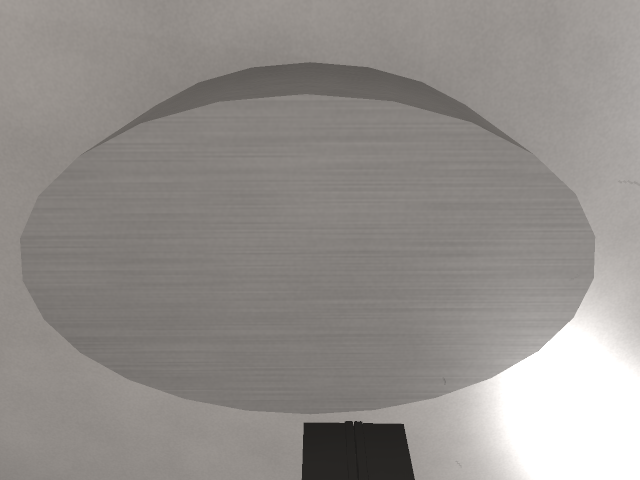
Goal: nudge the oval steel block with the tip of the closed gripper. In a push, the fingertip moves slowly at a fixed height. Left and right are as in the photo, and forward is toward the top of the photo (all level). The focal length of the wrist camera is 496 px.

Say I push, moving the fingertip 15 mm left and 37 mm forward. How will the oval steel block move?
It slides, and turns clockwise by about 10° (seen from above).
